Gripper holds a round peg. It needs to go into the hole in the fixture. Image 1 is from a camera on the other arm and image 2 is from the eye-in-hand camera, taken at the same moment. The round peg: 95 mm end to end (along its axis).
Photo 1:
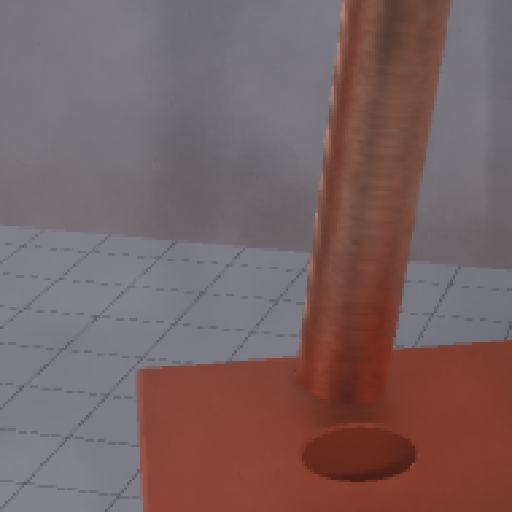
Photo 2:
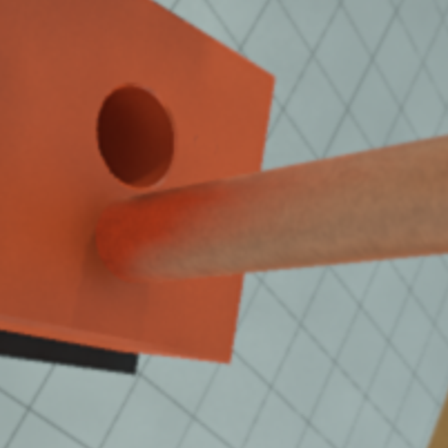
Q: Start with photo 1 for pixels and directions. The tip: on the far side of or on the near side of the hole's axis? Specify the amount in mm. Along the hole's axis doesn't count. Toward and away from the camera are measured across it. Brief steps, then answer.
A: Photo 1: tip at [341, 380], hole at [359, 451]
Photo 2: tip at [134, 240], hole at [139, 137]
Let g be the gap along the axis, d the offset away from photo 1's camera, and s the offset to the right in photo 1
s ≈ -2.7 mm
In photo 1 it looks 12.2 mm out along the axis: 0.88 g + 0.48 d = 12.2
In photo 2 it looks 18.3 mm across the axis (down is positive): 0.87 d - 0.49 s = 18.3
Solving: g = 3.2 mm, d = 19.5 mm
Answer: 19.5 mm to the far side
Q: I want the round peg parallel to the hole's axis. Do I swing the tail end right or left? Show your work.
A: Tip at [341, 380]
50 mm back along its center line: [383, 94]
If it were straight, that would be at [333, 86]
The difference has a component of 49.8 px right
At about 6.54 px/mm, that's 49.8 / 6.54 = 7.6 mm
Its tail end leans asin(7.6 / 50) = 9° that way, so its tip points left
Answer: left
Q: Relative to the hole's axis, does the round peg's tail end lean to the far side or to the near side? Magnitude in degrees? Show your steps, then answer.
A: If it were straight, the round peg would be seen about 64° from end-on
It's seen about 61° from end-on
Its tail end leans 64 - 61 = 3° to the near side, so its tip points to the far side
Answer: 3 degrees to the near side
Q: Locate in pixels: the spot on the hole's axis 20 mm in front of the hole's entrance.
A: [357, 337]
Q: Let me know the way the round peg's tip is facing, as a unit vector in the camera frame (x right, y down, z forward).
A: [-0.15, 0.82, 0.55]
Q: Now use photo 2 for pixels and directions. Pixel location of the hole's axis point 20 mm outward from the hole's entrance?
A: [218, 133]
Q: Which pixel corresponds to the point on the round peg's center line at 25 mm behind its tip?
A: [222, 227]
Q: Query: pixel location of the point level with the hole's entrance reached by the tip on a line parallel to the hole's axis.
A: [122, 240]
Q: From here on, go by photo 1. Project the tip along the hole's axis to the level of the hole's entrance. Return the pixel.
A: [341, 397]
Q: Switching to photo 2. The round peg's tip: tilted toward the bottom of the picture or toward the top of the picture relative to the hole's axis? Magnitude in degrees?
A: 6 degrees down
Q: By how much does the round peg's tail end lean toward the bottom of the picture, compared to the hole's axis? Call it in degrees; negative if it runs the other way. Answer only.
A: -6
